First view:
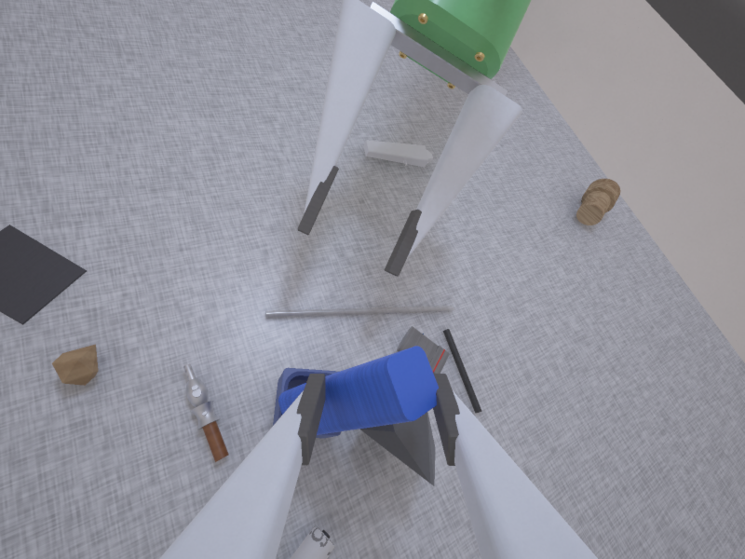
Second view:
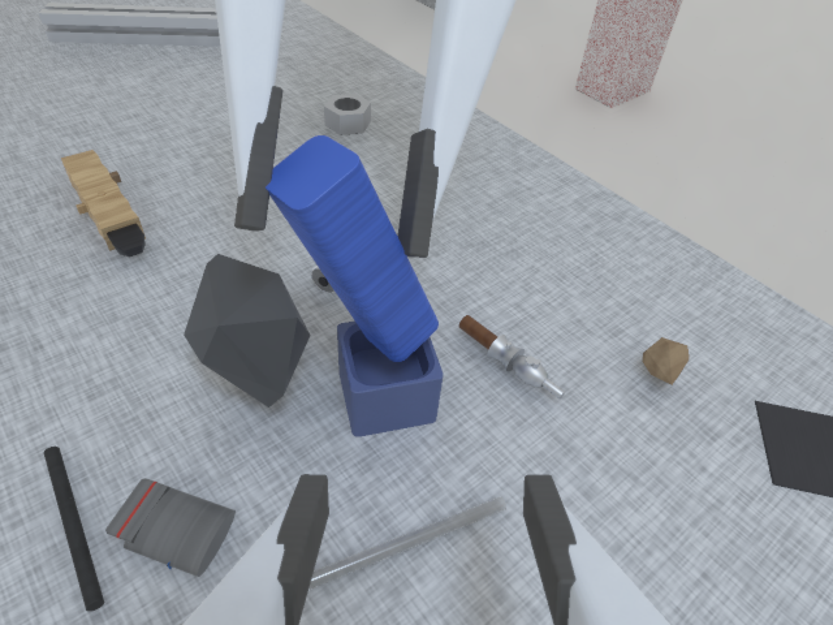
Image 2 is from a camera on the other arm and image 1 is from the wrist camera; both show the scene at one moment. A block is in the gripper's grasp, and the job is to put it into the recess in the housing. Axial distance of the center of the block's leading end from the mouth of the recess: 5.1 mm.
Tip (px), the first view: [302, 408]
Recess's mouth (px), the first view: [312, 401]
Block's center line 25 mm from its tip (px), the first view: [330, 402]
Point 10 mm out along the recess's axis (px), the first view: [315, 398]
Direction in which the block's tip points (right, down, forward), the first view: [-0.66, 0.37, 0.66]
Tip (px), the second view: [401, 328]
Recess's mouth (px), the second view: [388, 349]
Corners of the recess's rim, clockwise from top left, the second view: [346, 328], [414, 318], [433, 371], [359, 384]
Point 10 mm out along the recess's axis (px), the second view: [389, 331]
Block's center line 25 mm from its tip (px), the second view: [378, 288]
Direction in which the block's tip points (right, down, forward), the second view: [0.29, 0.56, 0.77]
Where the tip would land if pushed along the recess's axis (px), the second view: [400, 337]
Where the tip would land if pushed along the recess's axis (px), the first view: [300, 410]
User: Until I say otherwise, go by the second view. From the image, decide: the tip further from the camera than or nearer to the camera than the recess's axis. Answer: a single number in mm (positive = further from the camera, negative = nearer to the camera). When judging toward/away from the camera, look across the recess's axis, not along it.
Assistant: 6.0
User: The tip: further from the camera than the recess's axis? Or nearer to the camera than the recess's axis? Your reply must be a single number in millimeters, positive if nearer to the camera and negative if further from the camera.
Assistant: -6.0
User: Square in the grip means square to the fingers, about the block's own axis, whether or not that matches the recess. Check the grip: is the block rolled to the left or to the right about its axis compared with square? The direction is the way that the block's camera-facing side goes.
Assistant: Right
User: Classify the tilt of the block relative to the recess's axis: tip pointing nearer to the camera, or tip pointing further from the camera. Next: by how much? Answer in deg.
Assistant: 8° further
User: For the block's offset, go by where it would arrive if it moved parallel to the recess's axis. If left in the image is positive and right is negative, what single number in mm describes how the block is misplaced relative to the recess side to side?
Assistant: -4.3 mm
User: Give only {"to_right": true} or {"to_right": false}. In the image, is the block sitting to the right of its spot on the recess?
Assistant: {"to_right": true}
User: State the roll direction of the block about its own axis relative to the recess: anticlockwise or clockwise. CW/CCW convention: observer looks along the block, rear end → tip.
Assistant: Anticlockwise
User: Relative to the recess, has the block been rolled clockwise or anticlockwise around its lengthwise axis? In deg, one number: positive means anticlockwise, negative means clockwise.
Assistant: 26
